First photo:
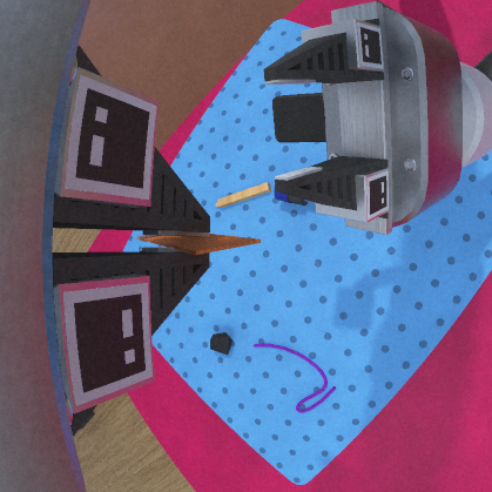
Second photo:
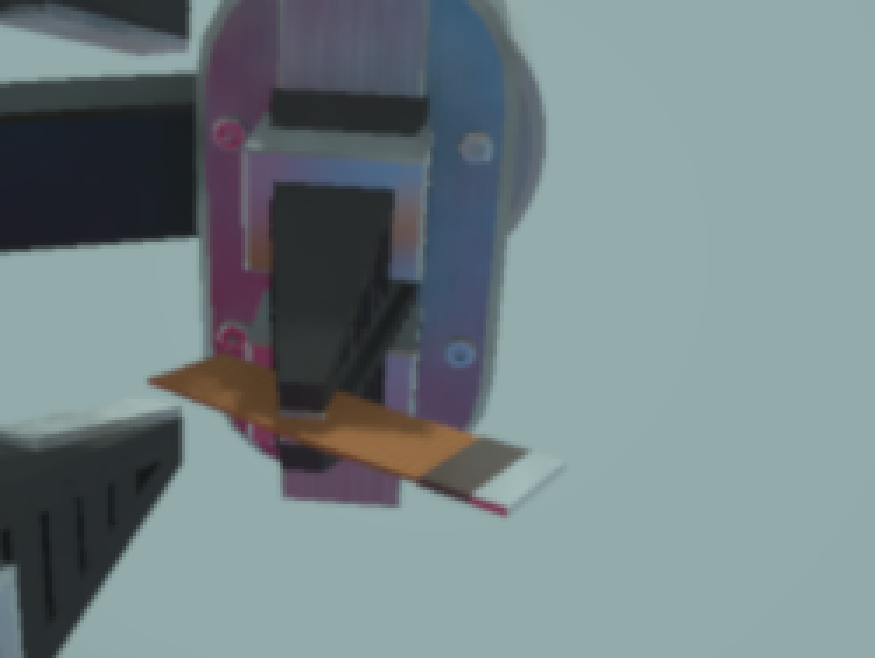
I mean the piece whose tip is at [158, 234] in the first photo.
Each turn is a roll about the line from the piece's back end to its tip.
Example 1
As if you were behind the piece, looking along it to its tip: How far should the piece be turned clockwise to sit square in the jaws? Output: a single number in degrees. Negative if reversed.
10

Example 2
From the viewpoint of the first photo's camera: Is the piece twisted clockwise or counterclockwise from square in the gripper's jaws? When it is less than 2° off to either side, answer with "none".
counterclockwise
